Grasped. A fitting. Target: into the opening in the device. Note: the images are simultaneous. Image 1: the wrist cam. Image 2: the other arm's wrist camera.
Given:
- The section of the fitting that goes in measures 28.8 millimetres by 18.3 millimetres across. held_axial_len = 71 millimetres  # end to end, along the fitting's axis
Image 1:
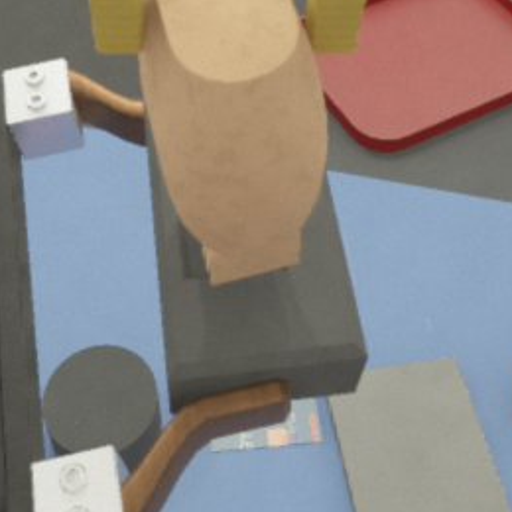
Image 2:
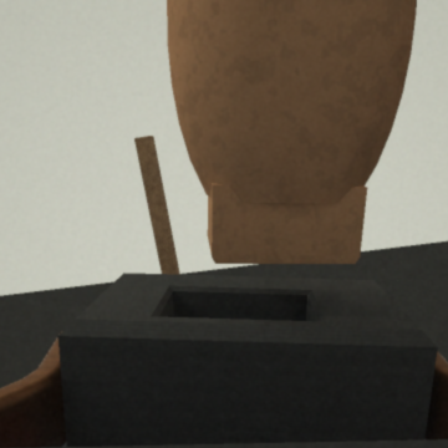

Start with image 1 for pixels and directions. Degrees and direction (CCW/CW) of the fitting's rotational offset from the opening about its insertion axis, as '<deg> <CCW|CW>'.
7 CCW

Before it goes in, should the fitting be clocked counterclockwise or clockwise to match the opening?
clockwise

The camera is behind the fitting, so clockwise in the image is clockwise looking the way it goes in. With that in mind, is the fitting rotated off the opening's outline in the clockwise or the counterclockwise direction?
It's rotated off in the counterclockwise direction.

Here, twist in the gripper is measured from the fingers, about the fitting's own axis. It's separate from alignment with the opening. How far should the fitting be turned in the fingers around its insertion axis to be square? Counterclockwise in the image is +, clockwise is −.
-14°

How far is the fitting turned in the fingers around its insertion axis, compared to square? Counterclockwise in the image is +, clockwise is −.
14°

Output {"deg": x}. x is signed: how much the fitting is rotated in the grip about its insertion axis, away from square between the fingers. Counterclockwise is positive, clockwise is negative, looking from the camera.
{"deg": 14}

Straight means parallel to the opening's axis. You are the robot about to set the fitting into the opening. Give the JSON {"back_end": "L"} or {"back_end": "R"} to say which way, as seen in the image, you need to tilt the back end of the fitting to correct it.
{"back_end": "R"}

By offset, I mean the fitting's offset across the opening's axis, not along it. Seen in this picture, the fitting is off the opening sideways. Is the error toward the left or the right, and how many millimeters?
Toward the right, 2.7 mm

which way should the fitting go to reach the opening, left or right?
left

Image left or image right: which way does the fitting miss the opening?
Image right

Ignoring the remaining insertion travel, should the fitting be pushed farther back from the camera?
Yes.
